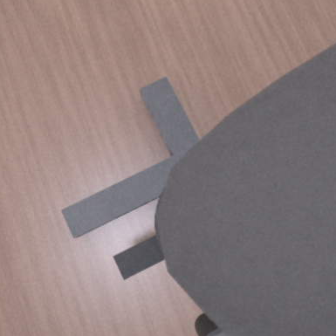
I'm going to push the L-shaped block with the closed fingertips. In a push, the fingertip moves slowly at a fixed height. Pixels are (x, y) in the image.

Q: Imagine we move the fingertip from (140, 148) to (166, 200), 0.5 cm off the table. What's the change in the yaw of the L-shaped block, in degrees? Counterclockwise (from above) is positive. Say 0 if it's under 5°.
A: 0
